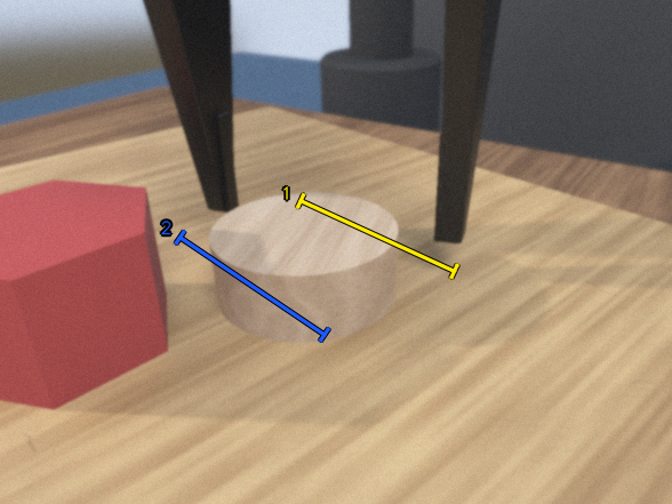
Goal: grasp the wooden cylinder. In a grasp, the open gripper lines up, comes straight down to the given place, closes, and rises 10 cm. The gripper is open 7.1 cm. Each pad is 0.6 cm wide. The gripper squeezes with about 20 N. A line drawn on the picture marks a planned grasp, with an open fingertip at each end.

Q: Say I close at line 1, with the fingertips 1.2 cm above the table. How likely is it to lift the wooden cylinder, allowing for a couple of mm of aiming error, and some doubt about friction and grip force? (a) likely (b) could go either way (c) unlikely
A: c
